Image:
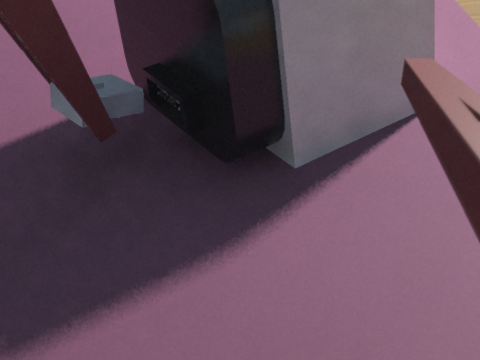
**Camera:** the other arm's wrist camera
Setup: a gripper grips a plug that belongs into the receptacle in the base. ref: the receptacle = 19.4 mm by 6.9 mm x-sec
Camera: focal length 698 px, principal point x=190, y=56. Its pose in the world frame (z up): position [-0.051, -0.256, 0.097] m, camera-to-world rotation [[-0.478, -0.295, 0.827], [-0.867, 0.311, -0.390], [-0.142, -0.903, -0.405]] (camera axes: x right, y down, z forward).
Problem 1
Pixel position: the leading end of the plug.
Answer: x=127, y=92
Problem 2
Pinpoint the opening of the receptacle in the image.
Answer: x=164, y=100
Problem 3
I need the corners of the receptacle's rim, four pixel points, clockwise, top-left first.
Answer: x=146, y=76, x=179, y=102, x=183, y=126, x=150, y=99
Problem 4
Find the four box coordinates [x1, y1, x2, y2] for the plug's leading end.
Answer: [111, 73, 145, 112]
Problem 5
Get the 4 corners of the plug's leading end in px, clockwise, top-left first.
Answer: x=111, y=73, x=144, y=88, x=145, y=112, x=112, y=95
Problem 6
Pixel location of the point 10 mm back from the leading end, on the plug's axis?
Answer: x=93, y=98
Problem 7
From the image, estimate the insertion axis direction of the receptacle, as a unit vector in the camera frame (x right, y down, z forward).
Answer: [0.87, -0.31, 0.39]
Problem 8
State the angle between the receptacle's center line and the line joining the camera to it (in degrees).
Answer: 70
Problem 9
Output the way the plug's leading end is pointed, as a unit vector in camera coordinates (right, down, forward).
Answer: [0.84, -0.14, 0.52]
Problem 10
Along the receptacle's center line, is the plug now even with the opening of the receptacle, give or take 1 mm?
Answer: No
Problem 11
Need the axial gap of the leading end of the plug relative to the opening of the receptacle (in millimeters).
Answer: 5
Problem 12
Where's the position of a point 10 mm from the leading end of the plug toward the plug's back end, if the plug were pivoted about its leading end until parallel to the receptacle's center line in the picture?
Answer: x=93, y=104
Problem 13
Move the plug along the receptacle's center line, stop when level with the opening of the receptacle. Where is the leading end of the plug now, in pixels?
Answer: x=144, y=86
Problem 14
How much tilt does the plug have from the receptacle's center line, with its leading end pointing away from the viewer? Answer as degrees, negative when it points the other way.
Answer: 9
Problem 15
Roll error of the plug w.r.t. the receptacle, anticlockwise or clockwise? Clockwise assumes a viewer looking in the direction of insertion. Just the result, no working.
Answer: Anticlockwise
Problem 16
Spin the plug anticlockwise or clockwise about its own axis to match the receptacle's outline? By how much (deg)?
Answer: 5 deg clockwise
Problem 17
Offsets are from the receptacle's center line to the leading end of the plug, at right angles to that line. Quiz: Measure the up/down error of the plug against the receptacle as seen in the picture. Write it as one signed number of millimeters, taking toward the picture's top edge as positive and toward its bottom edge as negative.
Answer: +5 mm
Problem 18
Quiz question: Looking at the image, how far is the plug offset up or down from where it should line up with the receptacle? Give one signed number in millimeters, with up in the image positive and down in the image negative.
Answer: +5 mm
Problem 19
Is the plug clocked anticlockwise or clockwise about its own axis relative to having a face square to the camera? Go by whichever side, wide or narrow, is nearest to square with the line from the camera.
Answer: Clockwise
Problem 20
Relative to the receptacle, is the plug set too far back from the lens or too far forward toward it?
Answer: Too far back from the lens, 11 mm.
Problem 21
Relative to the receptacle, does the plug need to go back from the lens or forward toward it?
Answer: Forward toward the lens, 11 mm.
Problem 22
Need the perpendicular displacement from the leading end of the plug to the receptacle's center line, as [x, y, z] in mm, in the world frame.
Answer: [-11.9, 0.0, 0.2]
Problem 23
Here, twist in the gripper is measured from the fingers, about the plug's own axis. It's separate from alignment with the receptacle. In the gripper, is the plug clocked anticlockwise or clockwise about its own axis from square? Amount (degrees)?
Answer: 6 deg anticlockwise
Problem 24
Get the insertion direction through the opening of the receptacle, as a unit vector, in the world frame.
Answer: [0.00, -1.00, 0.00]
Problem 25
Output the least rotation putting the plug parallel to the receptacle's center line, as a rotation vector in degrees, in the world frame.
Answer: [-12, 0, -4]
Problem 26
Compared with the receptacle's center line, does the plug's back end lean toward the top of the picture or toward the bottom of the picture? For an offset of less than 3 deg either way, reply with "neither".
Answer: Up
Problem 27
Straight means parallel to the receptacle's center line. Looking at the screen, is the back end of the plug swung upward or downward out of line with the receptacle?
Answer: upward
